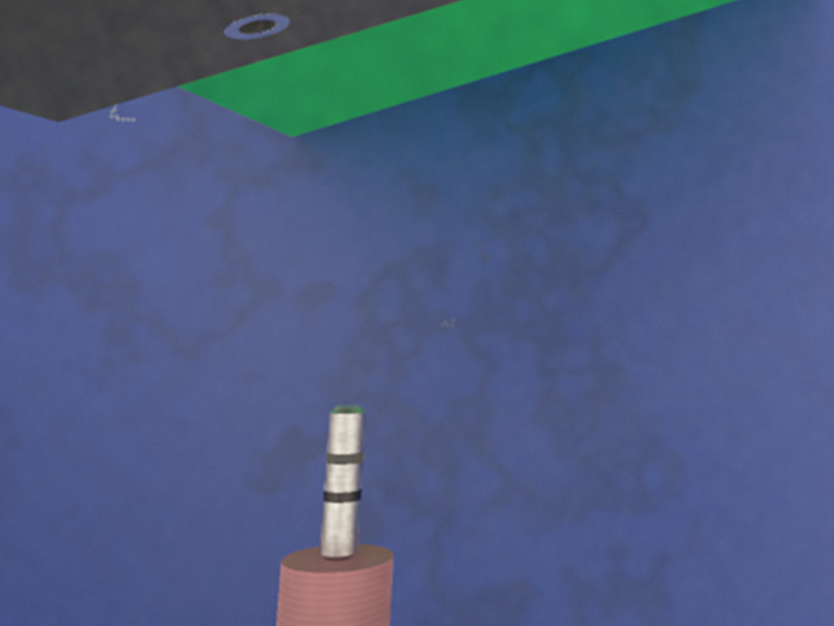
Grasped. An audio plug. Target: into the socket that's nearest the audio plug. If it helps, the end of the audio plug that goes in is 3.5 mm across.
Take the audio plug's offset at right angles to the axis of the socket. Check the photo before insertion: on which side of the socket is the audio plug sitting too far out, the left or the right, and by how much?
The left, 0.9 mm
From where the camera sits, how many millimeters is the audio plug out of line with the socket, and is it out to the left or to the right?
0.9 mm, to the left
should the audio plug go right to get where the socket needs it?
yes
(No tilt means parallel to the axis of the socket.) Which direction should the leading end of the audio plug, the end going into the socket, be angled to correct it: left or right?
left
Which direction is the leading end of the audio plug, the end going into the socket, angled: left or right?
right
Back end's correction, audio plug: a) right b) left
a
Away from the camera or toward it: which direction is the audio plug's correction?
Toward the camera.
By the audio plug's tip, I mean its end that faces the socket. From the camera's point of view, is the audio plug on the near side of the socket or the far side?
The far side.
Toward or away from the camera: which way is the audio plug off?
Away from the camera
